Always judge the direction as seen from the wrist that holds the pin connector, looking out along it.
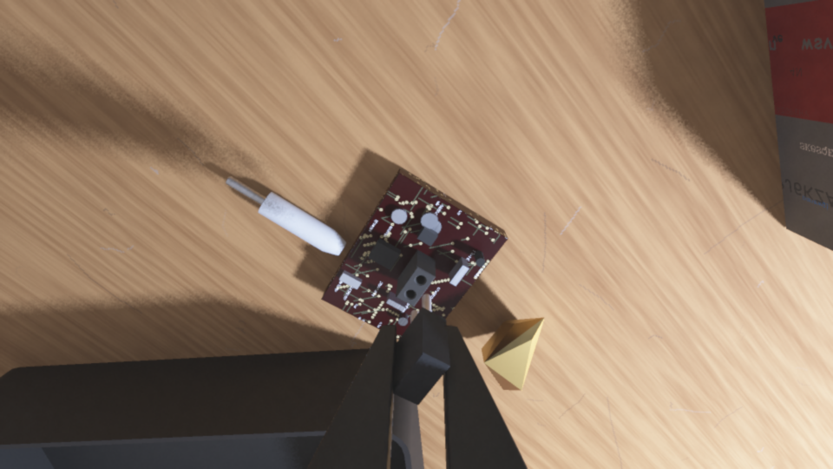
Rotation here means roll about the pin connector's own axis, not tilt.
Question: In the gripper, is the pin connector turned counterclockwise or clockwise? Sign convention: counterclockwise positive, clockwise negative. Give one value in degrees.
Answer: -31
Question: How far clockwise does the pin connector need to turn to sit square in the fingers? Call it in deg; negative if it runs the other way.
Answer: -31
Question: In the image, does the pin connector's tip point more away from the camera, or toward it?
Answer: away
